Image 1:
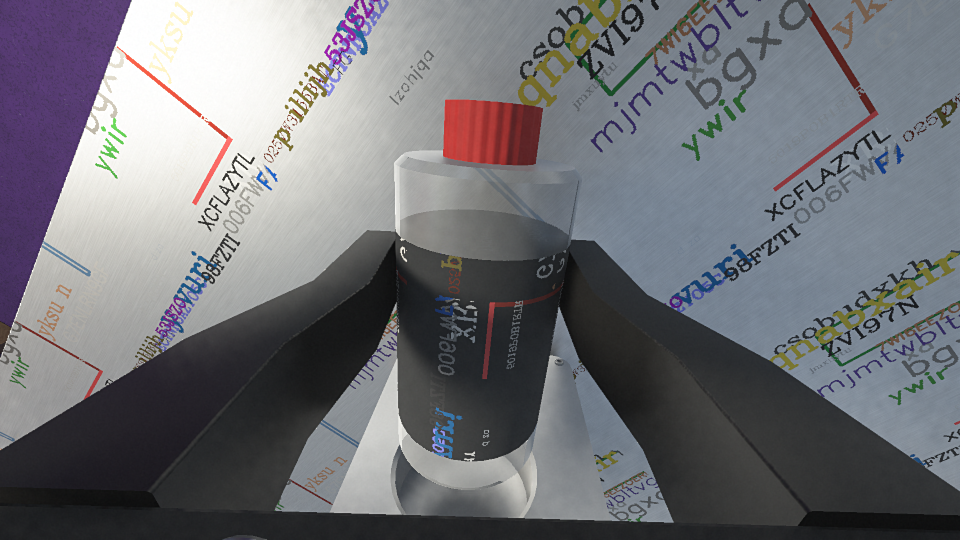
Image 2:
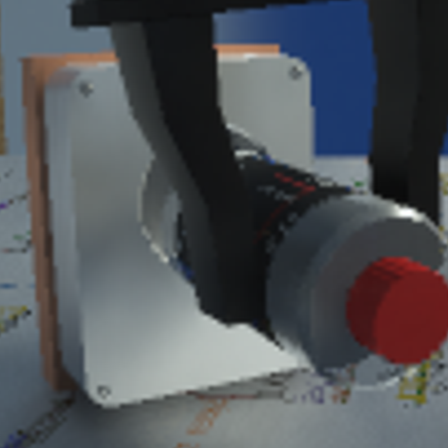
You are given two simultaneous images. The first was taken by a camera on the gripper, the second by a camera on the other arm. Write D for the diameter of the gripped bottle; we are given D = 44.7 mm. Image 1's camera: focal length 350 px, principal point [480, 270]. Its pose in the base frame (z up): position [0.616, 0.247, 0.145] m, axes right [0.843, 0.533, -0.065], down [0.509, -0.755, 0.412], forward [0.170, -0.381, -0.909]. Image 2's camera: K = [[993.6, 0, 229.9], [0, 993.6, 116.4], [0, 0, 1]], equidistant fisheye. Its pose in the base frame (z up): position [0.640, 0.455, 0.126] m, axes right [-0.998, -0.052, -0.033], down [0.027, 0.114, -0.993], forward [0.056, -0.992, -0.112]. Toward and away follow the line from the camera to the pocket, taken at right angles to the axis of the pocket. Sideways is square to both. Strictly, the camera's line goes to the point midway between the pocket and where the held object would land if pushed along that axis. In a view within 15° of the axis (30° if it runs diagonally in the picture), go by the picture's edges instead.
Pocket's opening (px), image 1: [464, 464]
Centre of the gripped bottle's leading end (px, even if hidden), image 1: [466, 430]
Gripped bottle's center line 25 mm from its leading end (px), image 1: [471, 370]
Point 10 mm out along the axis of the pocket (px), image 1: [465, 443]
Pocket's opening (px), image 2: [210, 199]
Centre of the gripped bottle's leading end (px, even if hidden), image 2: [226, 220]
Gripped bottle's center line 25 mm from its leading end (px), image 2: [263, 240]
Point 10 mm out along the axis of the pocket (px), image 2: [224, 204]
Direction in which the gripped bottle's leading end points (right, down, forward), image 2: [-0.42, -0.13, 0.90]
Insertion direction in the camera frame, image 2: [-0.44, -0.09, 0.89]
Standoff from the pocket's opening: 10 mm
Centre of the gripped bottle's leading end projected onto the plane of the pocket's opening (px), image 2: [212, 215]
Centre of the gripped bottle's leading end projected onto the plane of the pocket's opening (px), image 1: [465, 451]
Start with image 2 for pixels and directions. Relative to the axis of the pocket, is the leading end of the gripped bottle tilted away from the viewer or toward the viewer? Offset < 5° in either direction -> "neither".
neither
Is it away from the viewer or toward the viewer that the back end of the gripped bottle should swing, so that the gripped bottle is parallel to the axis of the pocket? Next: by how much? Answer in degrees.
0°
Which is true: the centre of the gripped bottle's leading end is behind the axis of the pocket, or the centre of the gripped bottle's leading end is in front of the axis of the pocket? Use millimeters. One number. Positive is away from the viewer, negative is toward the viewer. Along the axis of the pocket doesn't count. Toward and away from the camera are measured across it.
2
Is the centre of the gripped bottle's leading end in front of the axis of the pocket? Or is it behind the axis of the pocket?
Behind
